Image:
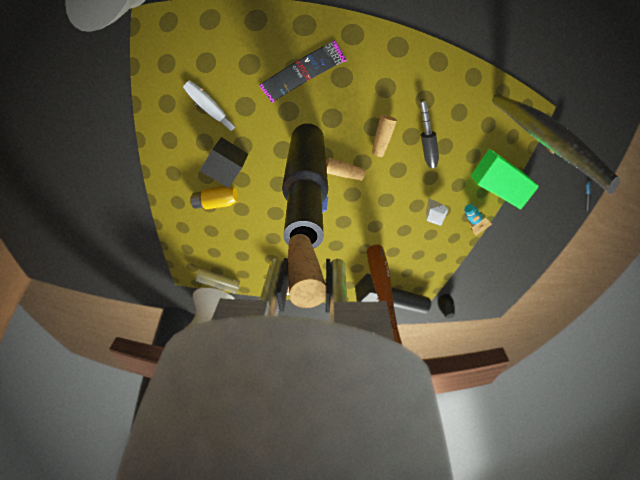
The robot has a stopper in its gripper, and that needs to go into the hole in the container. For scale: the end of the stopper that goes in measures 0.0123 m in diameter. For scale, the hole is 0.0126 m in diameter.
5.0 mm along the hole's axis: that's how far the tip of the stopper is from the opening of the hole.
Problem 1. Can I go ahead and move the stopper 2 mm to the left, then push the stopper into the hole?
Not yet. That move goes the wrong way. Tilt the stopper's tail end 7 degrees to the left and 13 degrees away from the viewer, pivoting on its tip. Move the stopper 2 mm to the right. Then push it straight in.
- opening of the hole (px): (303,236)
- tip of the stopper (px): (299,243)
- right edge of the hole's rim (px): (317,237)
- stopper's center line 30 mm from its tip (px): (307,289)
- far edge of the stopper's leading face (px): (299,252)
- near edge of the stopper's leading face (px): (299,234)
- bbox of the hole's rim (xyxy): [289, 226, 317, 246]
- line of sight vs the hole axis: 43 degrees
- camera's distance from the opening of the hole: 12.1 cm
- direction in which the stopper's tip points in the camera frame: [-0.18, -0.52, 0.84]
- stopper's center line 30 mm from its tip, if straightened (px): (297,301)
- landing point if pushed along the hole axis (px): (299,235)
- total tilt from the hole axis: 14 degrees
